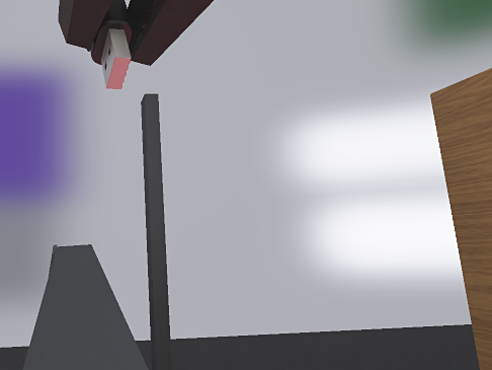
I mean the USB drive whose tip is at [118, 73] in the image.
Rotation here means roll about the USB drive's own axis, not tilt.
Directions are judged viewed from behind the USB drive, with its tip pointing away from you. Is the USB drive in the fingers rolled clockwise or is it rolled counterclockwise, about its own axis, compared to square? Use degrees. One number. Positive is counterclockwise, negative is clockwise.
-13
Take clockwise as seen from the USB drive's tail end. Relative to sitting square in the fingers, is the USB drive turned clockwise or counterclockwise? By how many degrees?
Clockwise, 13°
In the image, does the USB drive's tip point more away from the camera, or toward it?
Toward
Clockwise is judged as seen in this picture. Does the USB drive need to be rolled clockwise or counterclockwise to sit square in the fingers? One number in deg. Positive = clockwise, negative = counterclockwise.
+13
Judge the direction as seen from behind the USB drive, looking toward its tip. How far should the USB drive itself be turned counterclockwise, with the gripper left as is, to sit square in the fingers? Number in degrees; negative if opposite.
+13
